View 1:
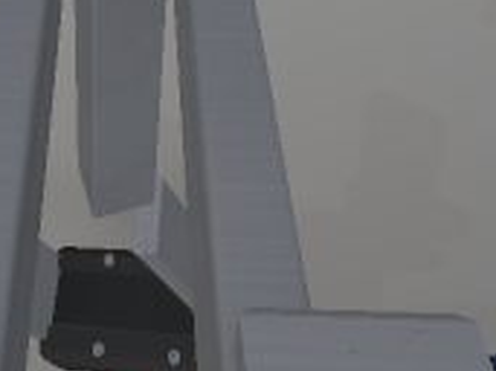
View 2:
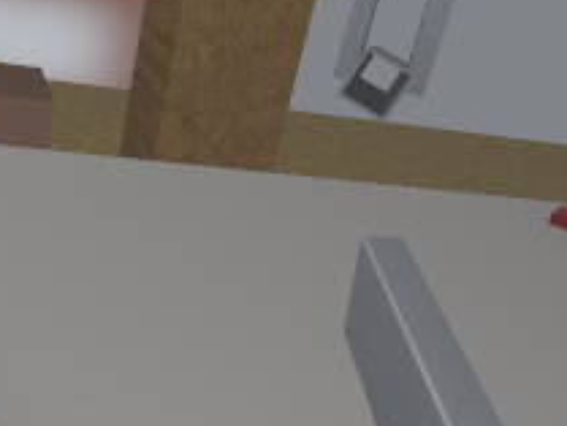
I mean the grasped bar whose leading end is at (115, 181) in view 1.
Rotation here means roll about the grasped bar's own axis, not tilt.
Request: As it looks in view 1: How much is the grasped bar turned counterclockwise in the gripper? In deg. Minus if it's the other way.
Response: 18
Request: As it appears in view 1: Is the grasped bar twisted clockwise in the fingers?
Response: no
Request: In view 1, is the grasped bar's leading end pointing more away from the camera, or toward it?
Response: away
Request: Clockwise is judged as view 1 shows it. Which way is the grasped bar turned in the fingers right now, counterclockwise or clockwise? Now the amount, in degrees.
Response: counterclockwise, 18°
